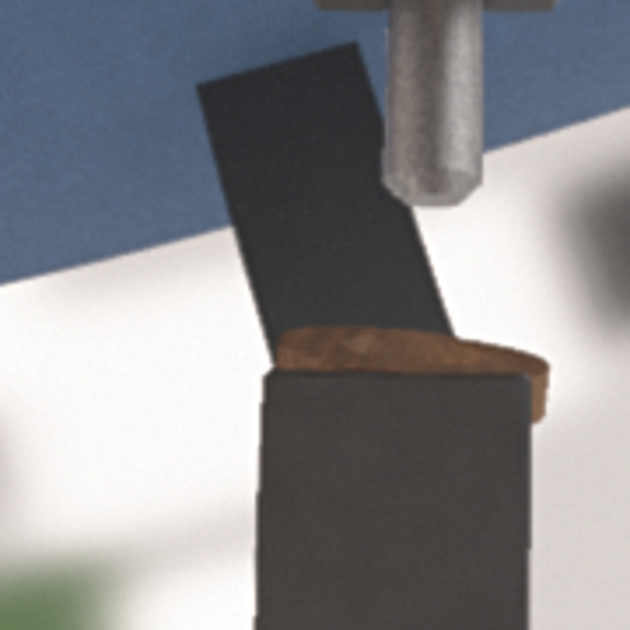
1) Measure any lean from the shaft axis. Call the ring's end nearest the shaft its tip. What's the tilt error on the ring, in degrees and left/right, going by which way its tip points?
5.2° right
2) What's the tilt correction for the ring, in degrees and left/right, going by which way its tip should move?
5.2° left
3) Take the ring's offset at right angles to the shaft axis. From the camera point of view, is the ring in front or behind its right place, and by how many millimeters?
Behind, 5.7 mm
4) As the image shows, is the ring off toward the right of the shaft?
No
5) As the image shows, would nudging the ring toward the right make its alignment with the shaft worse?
No
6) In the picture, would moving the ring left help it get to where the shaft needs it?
No
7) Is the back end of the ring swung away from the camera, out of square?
Yes
